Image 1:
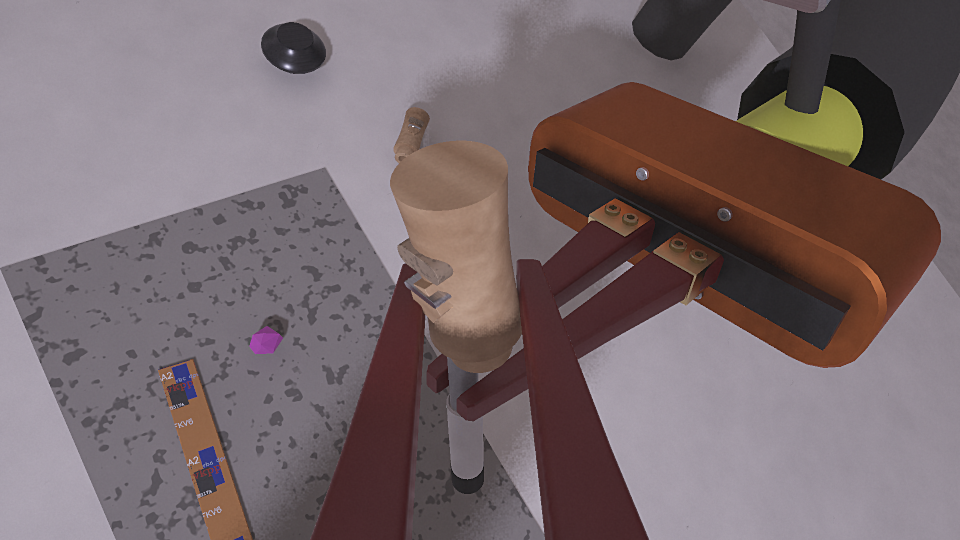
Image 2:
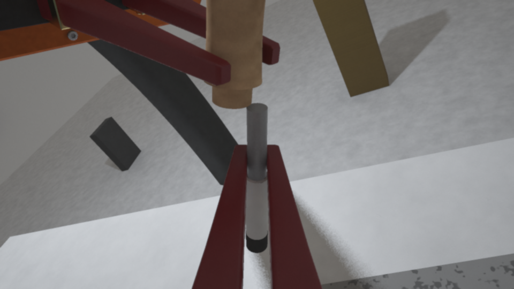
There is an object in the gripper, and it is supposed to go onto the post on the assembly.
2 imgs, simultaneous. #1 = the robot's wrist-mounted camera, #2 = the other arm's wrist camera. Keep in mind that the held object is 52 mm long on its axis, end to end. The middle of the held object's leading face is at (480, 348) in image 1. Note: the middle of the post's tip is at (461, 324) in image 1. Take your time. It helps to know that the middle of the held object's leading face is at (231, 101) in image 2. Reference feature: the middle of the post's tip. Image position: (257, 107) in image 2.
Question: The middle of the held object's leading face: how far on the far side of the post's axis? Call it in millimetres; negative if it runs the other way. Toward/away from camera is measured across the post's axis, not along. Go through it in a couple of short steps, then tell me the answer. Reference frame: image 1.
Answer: Image 1: leading end at (480, 348), post at (461, 324)
Image 2: leading end at (231, 101), post at (257, 107)
Let g be the gap along the axis, d the offset away from image 1's camera, and s the offset to the right in image 1
s ≈ 4.8 mm
In image 1 it looks -6.0 mm out along the axis: 0.67 g + 0.74 d - 0.02 s = -6.0
In image 2 it looks 2.3 mm out along the axis: 0.89 g - 0.3 d - 0.33 s = 2.3
Solving: g = 1.3 mm, d = -9.1 mm
Answer: -9.1

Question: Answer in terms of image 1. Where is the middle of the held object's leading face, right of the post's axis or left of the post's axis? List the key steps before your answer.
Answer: Leading end at (480, 348), post at (461, 324)
Gap along the axis ≈ 1.3 mm
Pushed straight on, it lands at (480, 351)
Its miss has a component of 19.0 px right
Scale that way ≈ 3.96 px/mm
Offset = 19.0 / 3.96 = 4.8 mm
Answer: right

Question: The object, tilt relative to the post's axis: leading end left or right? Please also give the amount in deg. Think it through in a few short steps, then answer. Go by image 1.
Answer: Leading end at (480, 348)
50 mm back along its center line: (450, 182)
If it were straight, that would be at (478, 180)
The difference has a component of 28.5 px left
At about 5.21 px/mm, that's 28.5 / 5.21 = 5.5 mm
Its back end leans asin(5.5 / 50) = 6° that way, so its leading end points right
Answer: 6° right

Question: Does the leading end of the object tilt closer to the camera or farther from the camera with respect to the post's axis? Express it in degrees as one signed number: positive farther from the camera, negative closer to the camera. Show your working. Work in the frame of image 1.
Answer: If it were straight, the object would be seen about 40° from end-on
It's seen about 40° from end-on
Its back end leans 40 - 40 = 0°
Answer: 0
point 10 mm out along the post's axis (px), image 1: (460, 297)
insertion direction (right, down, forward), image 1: [0.01, 0.73, 0.68]
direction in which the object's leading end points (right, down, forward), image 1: [0.12, 0.72, 0.69]
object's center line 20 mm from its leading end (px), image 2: (233, 50)
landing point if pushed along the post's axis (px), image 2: (232, 104)

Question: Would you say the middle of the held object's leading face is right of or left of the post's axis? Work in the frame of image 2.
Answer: left

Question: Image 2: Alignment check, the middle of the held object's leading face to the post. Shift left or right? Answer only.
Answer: right
